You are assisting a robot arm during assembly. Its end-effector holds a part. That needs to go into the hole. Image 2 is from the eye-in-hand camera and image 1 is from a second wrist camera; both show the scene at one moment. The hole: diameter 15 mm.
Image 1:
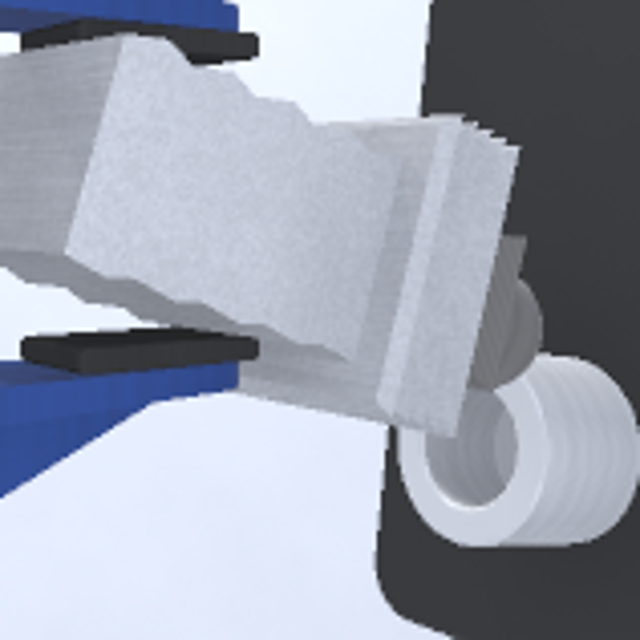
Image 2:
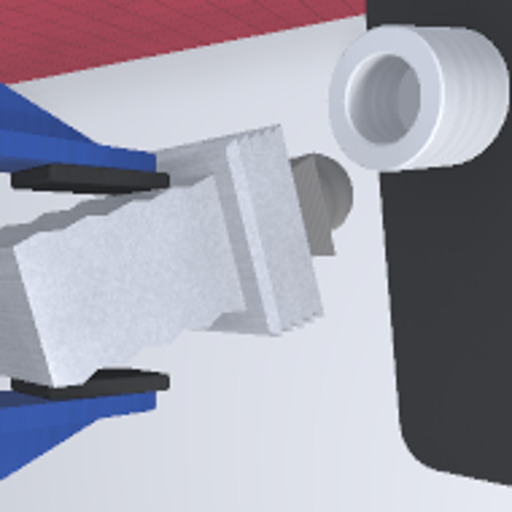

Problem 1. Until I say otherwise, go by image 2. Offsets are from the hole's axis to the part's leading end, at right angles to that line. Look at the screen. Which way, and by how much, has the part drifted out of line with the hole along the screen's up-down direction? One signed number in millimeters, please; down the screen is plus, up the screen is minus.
+14.7 mm
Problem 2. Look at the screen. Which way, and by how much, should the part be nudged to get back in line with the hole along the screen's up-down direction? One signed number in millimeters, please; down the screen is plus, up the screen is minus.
-14.7 mm
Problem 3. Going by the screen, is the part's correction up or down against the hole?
The correction is up on the screen.
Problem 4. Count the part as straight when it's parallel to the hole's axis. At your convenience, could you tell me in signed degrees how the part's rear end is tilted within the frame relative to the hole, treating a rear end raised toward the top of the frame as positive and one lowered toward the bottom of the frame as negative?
-10.5°
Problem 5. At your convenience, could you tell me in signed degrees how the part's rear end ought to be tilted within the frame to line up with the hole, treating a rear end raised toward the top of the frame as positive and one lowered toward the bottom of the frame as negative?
+10.5°
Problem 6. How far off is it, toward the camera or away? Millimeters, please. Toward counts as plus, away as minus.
-7.5 mm
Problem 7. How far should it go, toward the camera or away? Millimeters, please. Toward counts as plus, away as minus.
+7.5 mm
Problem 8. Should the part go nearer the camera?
Yes
